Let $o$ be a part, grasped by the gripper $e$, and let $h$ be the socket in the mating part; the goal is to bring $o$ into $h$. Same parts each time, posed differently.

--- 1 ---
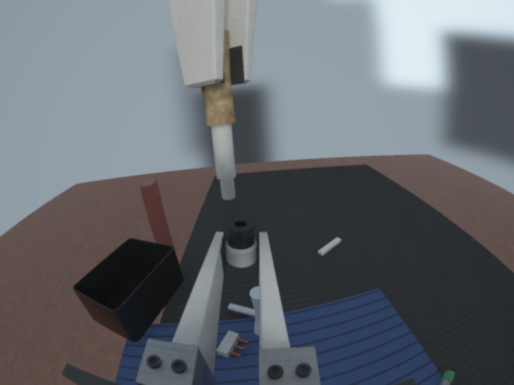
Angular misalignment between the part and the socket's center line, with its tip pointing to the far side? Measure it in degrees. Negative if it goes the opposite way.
-1
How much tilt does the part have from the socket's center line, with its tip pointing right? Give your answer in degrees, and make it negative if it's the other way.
3
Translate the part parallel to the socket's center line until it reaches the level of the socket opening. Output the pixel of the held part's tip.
(230, 228)
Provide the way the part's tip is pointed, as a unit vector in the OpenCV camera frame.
[0.06, 0.92, 0.39]

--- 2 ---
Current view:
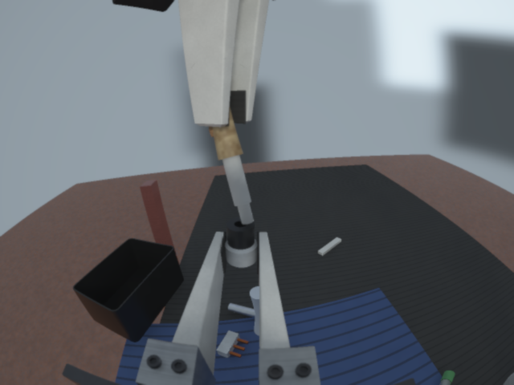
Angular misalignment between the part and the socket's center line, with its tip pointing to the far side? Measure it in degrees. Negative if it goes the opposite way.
-13
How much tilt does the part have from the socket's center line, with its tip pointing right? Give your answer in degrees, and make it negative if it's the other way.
13
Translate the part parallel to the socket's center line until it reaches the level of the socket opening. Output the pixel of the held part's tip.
(247, 223)
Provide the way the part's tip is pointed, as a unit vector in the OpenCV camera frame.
[0.24, 0.95, 0.19]

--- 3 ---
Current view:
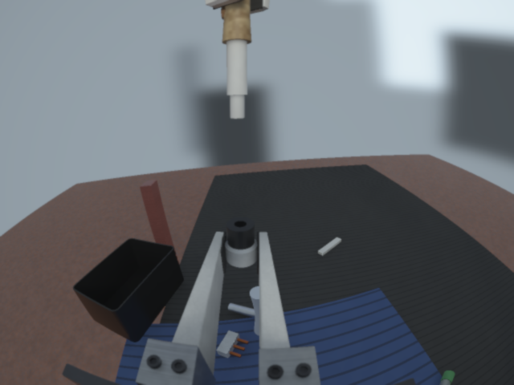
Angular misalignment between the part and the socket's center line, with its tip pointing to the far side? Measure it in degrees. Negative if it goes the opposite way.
0
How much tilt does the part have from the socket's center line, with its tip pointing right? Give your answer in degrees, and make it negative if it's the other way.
0
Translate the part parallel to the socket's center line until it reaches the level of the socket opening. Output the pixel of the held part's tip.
(240, 223)
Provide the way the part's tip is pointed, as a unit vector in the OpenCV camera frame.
[0.00, 0.92, 0.39]

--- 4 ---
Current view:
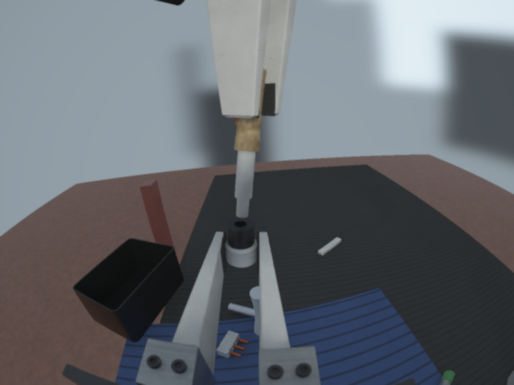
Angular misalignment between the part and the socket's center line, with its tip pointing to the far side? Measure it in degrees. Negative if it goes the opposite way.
-7
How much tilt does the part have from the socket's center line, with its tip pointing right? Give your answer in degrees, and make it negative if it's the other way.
-5
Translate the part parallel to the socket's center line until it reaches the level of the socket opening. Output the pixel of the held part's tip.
(242, 220)
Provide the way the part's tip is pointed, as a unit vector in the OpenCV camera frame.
[-0.08, 0.96, 0.26]

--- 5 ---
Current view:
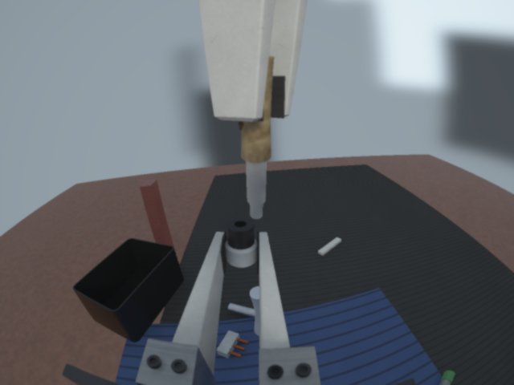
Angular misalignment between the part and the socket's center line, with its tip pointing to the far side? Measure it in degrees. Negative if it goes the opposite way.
15
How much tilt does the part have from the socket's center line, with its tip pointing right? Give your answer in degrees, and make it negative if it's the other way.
1
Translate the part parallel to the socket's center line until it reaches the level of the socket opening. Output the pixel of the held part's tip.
(256, 224)
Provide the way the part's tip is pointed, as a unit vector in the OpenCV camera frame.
[0.00, 0.79, 0.62]

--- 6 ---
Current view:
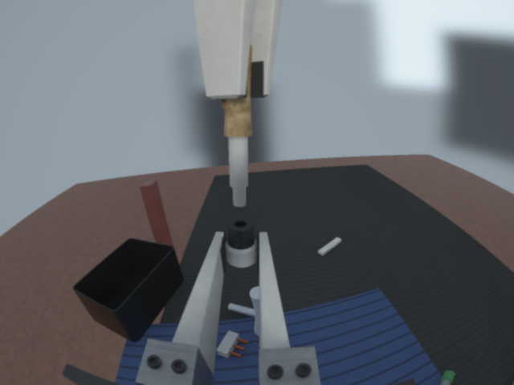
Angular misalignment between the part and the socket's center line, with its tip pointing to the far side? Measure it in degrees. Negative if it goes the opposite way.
0
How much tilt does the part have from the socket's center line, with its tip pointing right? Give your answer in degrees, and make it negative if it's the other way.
0
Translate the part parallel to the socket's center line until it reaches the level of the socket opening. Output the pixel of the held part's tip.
(240, 224)
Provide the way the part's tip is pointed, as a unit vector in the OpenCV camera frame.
[-0.01, 0.92, 0.39]
